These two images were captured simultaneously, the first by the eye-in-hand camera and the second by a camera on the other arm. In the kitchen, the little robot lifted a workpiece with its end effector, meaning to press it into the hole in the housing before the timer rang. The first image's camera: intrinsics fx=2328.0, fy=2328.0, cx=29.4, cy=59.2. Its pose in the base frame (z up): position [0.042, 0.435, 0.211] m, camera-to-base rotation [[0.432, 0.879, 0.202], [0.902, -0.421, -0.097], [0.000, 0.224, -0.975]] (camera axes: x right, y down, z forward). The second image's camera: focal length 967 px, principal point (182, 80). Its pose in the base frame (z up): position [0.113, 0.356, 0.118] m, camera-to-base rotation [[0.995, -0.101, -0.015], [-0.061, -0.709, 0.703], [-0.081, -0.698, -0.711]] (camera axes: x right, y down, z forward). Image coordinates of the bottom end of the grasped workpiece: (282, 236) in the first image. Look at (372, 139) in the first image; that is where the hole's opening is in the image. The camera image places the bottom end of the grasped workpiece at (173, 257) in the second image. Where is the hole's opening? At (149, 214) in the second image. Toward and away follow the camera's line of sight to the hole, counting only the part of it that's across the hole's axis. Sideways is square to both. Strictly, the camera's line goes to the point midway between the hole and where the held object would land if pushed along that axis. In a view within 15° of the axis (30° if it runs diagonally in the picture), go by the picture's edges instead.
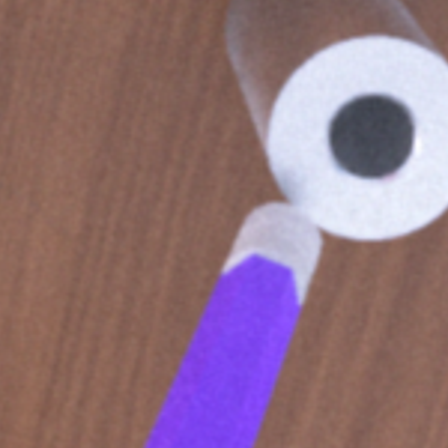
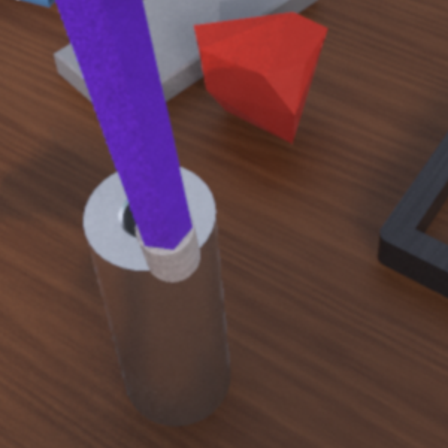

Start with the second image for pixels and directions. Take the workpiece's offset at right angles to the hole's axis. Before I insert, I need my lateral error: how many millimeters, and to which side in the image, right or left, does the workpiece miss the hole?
2.3 mm, right
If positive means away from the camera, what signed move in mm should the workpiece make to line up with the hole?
+11.3 mm
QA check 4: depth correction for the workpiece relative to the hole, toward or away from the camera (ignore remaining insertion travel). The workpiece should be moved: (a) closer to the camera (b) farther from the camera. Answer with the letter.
b
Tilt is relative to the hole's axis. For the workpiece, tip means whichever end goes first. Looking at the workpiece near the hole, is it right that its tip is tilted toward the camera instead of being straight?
No
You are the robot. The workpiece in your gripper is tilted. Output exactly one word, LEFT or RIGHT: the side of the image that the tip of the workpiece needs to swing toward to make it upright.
LEFT
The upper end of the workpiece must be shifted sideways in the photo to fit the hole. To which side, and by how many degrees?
Right, 3°
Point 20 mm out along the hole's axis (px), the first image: (407, 201)
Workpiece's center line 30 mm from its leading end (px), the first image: (225, 380)
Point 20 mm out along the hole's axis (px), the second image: (132, 120)
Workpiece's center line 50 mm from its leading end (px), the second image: (118, 68)
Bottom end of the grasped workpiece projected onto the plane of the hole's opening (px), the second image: (176, 277)
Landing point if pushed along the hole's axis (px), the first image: (276, 221)
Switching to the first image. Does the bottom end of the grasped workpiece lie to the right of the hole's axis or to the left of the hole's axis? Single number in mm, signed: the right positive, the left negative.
-11.0
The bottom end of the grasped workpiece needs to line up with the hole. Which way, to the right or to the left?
Right
